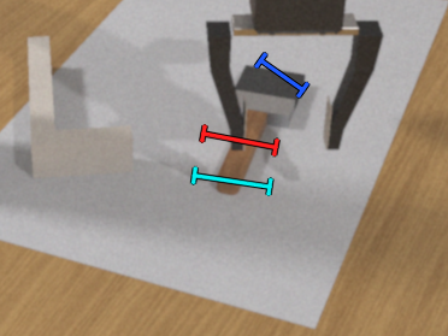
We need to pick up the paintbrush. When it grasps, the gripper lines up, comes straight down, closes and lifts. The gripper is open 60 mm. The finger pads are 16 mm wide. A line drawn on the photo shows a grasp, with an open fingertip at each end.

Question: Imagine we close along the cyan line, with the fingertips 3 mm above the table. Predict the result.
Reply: It's held firmly, and lifts cleanly.
